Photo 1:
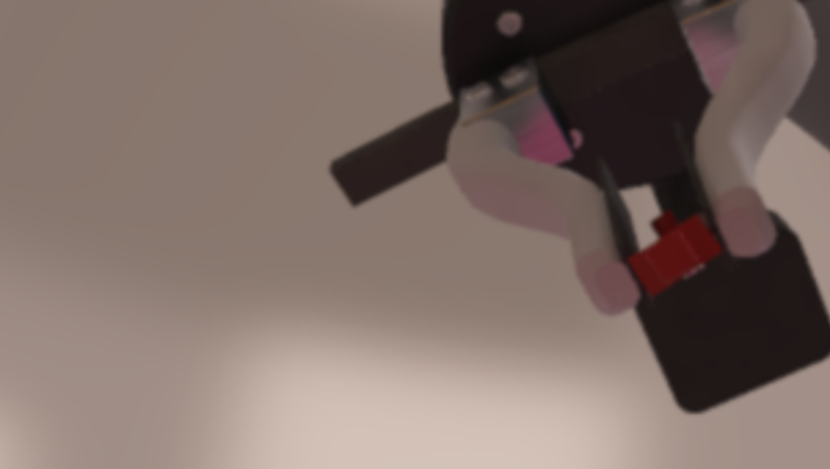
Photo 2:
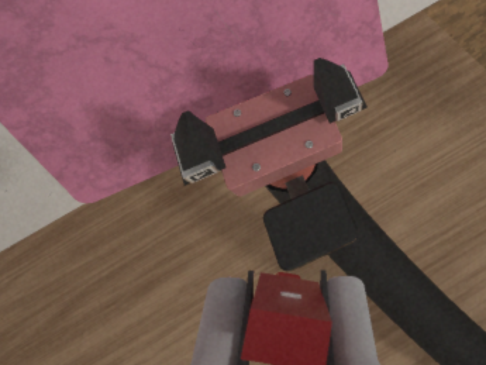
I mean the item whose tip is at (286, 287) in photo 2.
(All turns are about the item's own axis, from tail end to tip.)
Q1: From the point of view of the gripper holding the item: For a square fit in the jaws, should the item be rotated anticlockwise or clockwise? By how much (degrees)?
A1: anticlockwise, 9°
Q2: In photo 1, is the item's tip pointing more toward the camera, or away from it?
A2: toward
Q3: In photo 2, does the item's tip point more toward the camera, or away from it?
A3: away
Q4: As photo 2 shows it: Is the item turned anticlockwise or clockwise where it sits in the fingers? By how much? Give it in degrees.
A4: clockwise, 9°
